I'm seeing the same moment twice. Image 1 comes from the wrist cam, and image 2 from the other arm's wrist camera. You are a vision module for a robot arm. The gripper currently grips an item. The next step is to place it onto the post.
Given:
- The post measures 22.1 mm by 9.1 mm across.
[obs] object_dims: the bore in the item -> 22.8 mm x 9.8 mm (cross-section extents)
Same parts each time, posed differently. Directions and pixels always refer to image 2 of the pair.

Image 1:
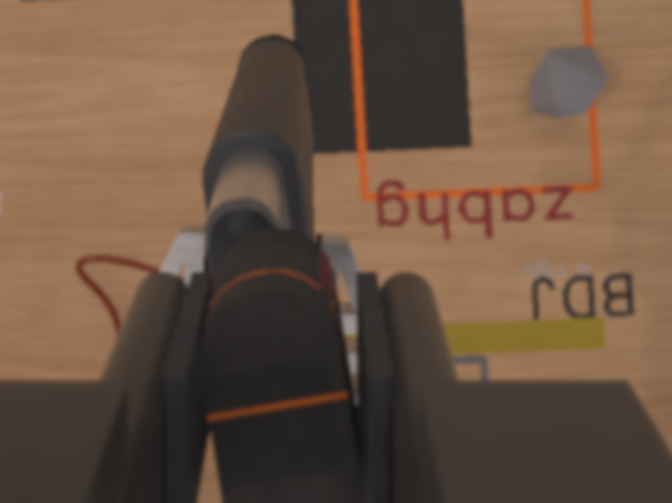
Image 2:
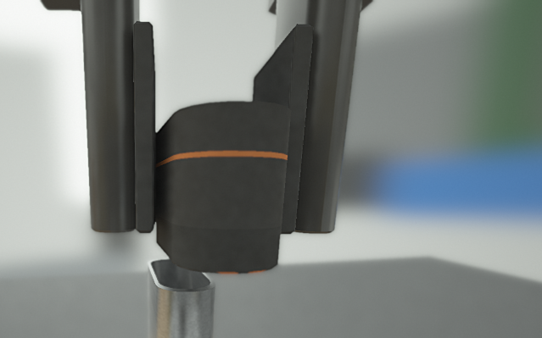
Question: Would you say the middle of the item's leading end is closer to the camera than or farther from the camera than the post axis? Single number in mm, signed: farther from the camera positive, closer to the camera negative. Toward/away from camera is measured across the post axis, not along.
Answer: -4.1

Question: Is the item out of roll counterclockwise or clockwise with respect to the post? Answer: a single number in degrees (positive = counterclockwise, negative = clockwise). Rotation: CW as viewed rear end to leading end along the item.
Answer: 2

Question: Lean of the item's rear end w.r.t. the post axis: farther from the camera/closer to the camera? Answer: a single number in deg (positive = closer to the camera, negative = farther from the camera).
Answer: 0

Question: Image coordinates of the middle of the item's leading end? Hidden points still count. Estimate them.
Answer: (207, 251)

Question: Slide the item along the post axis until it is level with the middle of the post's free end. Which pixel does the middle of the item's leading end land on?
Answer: (206, 278)

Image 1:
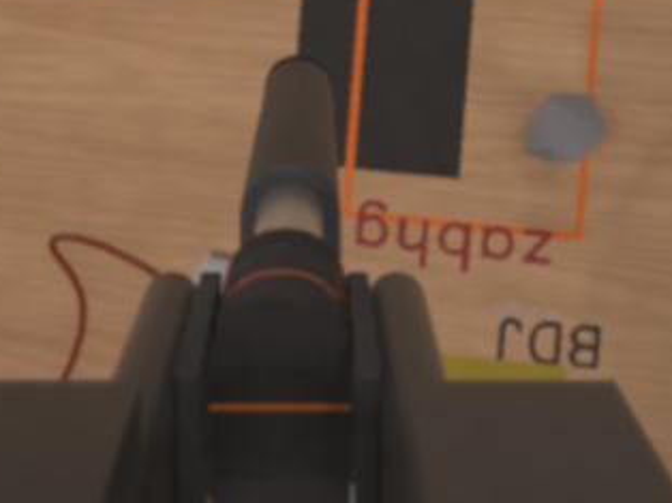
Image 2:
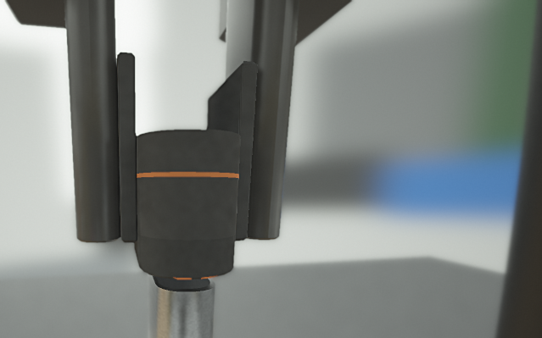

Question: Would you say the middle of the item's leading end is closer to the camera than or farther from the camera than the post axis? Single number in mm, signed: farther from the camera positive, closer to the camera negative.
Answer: 0.0

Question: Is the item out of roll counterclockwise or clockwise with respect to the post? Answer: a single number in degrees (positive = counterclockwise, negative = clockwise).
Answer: 0

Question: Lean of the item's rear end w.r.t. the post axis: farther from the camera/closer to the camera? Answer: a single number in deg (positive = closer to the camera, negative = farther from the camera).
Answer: 0

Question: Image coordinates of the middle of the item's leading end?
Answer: (177, 257)

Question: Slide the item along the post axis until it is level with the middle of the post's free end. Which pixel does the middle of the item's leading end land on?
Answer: (177, 271)

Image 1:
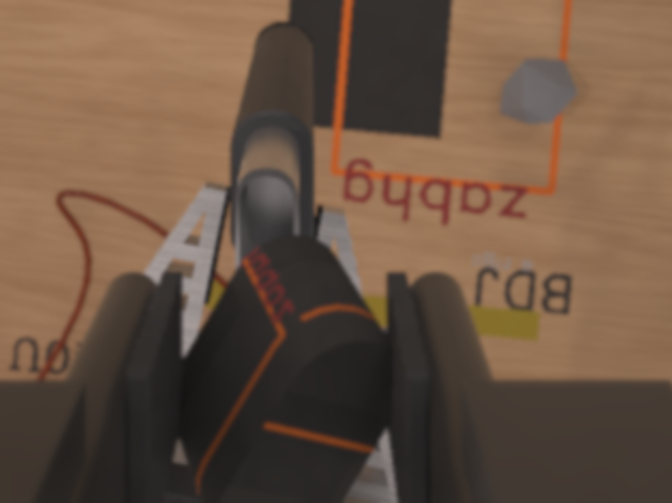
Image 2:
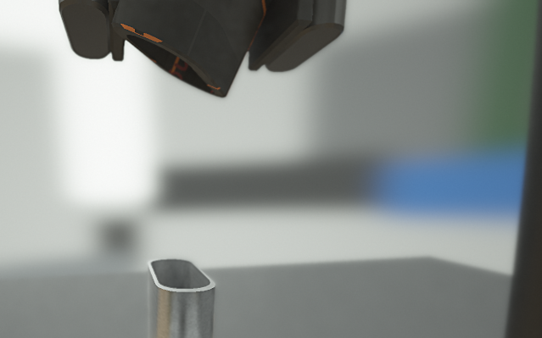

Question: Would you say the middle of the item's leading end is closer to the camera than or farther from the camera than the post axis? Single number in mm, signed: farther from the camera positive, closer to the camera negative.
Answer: 1.7

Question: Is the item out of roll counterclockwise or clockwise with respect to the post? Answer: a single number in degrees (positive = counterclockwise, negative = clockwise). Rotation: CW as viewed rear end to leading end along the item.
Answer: -30

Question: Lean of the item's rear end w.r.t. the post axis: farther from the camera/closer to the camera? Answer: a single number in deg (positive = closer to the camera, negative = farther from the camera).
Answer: 11

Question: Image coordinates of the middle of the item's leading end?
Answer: (176, 69)

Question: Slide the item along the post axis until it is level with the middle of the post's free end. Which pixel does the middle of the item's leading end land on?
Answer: (174, 268)

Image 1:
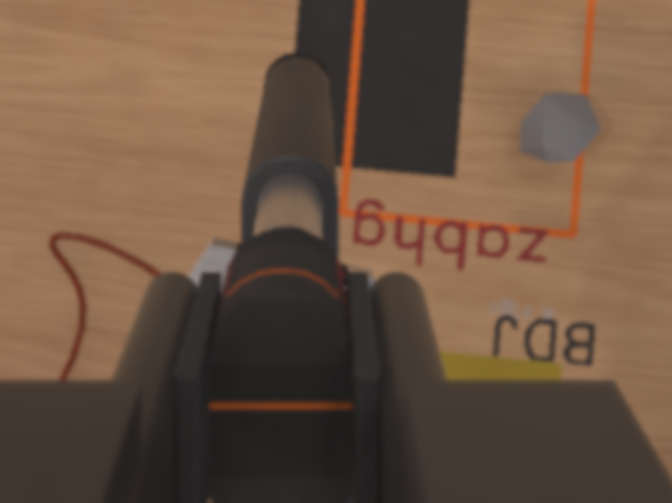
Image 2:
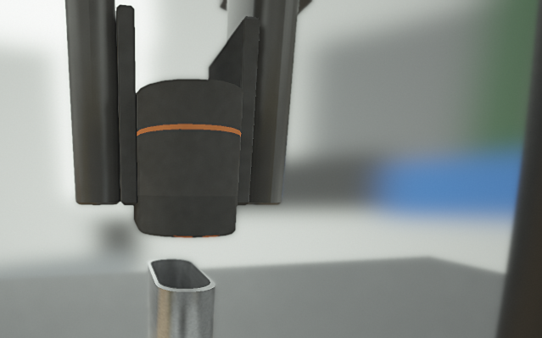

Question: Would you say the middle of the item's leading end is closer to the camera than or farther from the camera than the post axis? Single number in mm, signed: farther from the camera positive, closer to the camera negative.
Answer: 0.0

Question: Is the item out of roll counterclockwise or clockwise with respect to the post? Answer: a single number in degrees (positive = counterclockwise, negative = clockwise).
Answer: 0

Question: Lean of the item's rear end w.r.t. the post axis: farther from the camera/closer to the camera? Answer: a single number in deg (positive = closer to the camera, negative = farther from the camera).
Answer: 0

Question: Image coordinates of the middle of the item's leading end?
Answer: (177, 225)

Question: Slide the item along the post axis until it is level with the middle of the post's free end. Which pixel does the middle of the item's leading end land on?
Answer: (177, 271)

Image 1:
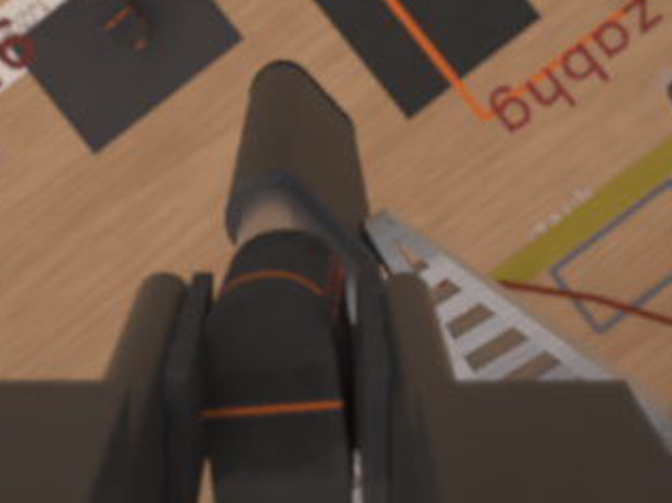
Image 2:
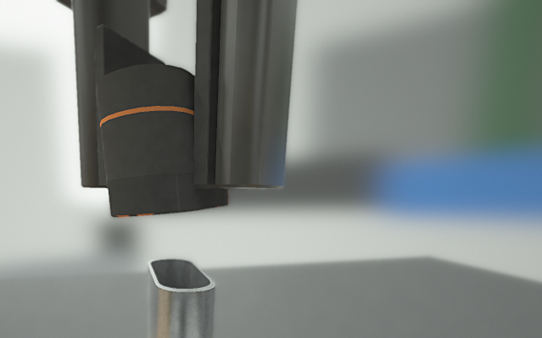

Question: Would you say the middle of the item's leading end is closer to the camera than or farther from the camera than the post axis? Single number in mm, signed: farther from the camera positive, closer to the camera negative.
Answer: 2.0

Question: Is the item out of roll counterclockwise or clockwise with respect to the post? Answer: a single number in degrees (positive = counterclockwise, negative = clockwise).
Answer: -36

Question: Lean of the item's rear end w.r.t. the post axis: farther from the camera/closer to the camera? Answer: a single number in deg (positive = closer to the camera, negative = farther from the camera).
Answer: -2

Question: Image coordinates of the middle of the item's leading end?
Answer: (176, 210)

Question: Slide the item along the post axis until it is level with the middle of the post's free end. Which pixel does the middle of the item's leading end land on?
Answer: (175, 268)

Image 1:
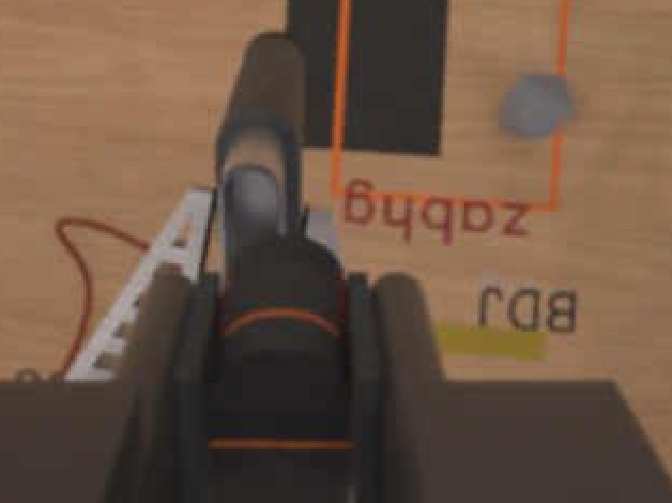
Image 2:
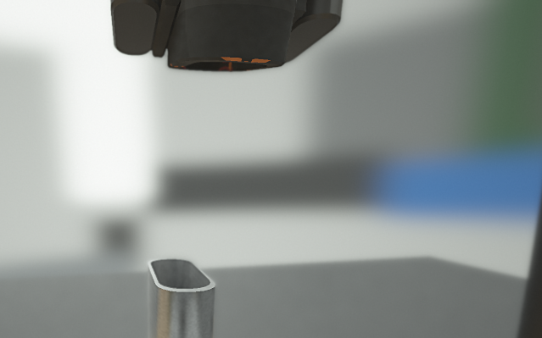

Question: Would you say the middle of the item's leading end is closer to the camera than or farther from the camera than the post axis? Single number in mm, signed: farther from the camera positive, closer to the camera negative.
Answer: 1.6

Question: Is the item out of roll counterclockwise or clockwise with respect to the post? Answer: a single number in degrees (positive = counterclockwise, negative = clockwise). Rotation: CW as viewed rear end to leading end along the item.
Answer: -2

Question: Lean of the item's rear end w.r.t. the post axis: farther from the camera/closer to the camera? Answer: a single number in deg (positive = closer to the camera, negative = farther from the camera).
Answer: 16

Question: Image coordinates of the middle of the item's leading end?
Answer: (217, 67)

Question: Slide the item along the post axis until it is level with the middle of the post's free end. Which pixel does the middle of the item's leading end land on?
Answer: (209, 269)
